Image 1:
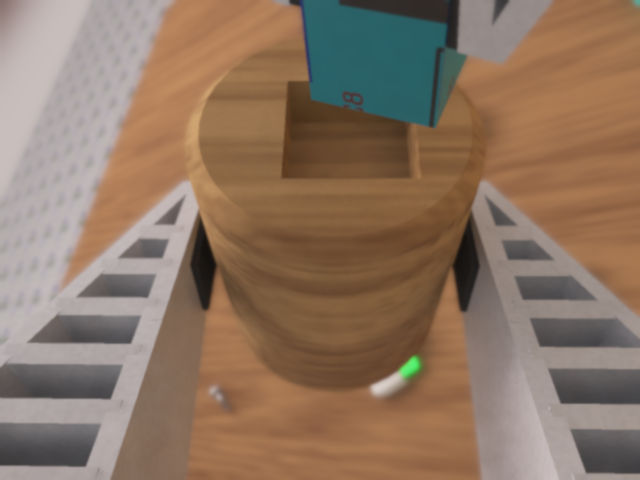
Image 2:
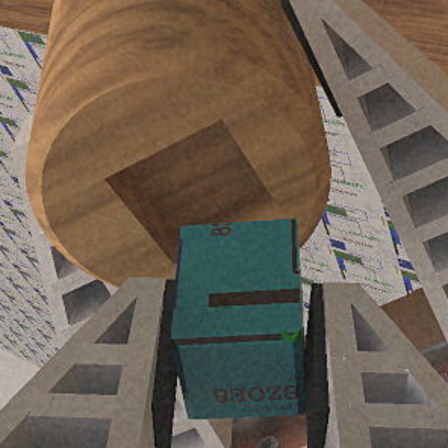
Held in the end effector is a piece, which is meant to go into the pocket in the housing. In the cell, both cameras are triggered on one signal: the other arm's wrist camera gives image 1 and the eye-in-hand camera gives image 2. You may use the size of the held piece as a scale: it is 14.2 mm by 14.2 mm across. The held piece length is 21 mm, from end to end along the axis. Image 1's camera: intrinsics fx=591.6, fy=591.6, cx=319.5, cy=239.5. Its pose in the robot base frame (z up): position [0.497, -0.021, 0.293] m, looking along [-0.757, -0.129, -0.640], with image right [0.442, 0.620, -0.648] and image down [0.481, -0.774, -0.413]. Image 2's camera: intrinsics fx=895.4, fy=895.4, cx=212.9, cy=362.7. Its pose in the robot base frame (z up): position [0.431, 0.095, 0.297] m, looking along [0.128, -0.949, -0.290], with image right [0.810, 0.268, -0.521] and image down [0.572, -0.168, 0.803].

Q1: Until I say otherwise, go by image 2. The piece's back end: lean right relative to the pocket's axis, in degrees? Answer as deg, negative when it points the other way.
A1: -4.4
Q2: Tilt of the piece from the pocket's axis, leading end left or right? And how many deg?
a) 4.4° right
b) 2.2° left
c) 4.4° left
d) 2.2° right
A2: a
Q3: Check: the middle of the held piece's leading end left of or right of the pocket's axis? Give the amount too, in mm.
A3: Right, 6 mm
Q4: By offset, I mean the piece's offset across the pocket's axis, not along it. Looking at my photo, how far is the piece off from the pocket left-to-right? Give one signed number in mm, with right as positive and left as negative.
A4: +6 mm
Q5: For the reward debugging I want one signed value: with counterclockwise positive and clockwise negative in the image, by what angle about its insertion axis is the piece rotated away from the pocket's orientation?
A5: -22.4°
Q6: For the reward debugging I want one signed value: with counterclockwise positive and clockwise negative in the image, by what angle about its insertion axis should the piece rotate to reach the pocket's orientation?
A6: 22.4°
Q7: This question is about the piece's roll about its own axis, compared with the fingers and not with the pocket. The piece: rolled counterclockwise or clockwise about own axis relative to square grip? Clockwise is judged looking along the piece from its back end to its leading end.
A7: Counterclockwise
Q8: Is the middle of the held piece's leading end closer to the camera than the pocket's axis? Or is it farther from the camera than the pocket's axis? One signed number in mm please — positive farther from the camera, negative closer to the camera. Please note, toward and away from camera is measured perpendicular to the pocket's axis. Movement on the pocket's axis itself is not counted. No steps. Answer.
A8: 1
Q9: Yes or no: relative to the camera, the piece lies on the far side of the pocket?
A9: Yes
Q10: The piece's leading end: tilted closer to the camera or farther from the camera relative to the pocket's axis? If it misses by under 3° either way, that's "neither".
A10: neither
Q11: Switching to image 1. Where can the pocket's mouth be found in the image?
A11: x=350, y=126
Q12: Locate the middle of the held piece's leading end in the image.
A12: x=393, y=79
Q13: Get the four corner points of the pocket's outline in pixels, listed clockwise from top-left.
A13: x=287, y=81, x=411, y=80, x=421, y=178, x=281, y=178
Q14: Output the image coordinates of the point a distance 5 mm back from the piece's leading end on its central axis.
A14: x=394, y=41
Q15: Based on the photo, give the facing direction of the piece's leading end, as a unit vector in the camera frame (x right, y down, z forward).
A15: [0.08, 0.58, 0.81]
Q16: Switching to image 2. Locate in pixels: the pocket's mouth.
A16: x=196, y=197
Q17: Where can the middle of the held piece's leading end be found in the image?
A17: x=244, y=261
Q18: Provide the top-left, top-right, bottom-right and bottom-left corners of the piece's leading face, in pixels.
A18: x=190, y=226, x=289, y=219, x=295, y=293, x=203, y=298
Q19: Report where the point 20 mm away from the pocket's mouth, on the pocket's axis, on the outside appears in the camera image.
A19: x=199, y=300
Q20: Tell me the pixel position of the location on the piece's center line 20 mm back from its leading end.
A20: x=240, y=378
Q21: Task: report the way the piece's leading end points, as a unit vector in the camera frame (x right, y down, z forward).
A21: [0.04, -0.74, 0.67]
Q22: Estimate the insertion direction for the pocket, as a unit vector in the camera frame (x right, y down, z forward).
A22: [-0.03, -0.75, 0.67]
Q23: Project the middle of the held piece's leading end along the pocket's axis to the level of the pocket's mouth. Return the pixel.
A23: x=239, y=203
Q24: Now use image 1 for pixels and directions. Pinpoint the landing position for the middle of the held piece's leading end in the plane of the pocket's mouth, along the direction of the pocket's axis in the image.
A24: x=385, y=148
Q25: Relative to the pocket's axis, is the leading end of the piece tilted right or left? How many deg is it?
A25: Right, 3.8°
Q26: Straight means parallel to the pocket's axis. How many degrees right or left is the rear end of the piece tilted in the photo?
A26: 3.8° left.
